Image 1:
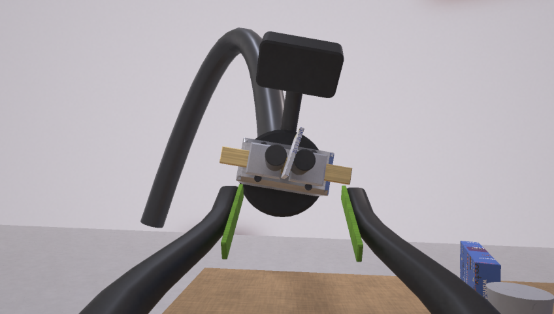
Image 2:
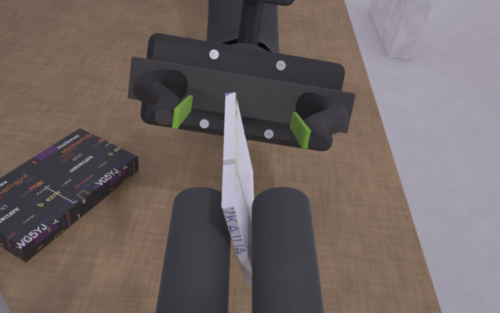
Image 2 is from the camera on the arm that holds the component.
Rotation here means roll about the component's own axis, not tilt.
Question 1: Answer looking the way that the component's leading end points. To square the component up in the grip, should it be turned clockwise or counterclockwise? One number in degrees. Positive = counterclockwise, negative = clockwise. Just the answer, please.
-9

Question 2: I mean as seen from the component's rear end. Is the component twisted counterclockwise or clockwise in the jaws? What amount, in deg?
counterclockwise, 9 degrees
